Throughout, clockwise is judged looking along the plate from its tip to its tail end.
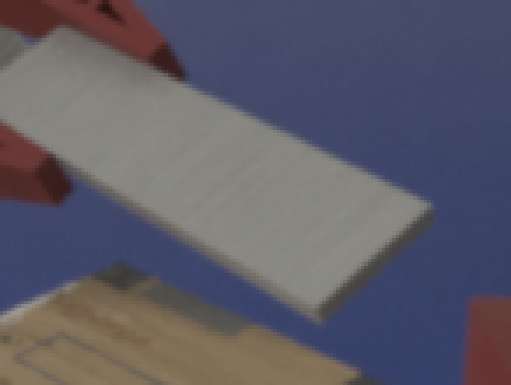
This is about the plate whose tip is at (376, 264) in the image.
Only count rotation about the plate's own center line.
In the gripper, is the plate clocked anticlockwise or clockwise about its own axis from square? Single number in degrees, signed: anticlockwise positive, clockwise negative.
-6.1
